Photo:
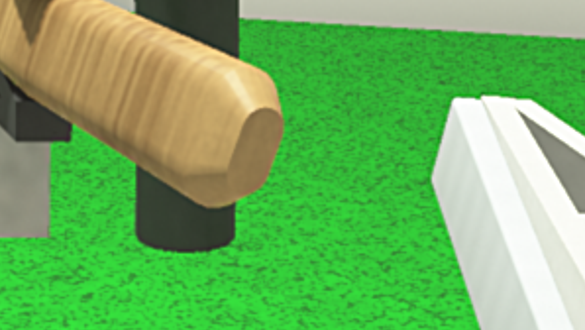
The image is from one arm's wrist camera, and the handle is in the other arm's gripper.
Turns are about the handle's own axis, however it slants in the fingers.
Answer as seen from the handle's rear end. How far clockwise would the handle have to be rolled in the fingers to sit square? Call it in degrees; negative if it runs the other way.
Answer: 19
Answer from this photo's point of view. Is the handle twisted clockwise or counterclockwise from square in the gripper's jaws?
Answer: Clockwise
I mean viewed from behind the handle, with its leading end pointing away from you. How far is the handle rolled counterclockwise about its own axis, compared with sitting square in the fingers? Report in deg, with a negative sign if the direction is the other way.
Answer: 19
